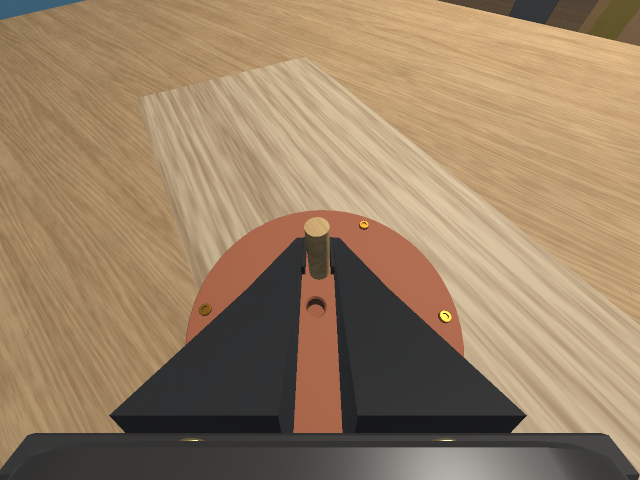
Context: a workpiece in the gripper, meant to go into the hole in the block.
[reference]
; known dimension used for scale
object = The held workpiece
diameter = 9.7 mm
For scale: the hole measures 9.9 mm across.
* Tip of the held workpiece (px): (319, 270)
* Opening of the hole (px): (315, 307)
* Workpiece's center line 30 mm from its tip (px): (317, 231)
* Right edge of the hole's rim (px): (324, 306)
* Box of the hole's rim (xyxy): [306, 297, 324, 316]
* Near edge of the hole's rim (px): (315, 316)
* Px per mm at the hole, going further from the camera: 1.9
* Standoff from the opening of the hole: 21.0 mm
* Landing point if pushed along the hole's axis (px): (319, 287)
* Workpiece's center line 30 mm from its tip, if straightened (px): (319, 236)
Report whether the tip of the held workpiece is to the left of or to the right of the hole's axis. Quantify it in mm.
Right, 2.1 mm
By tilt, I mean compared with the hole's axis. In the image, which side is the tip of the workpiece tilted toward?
Right
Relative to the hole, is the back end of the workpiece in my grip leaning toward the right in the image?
No
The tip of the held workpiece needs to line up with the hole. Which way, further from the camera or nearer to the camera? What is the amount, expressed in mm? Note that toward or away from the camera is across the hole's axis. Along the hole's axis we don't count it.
Nearer, 10.7 mm
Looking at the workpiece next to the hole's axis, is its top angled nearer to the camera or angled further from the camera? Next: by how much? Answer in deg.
Further, 4.1 degrees
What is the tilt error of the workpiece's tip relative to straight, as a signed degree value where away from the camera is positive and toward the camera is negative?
-4.1°
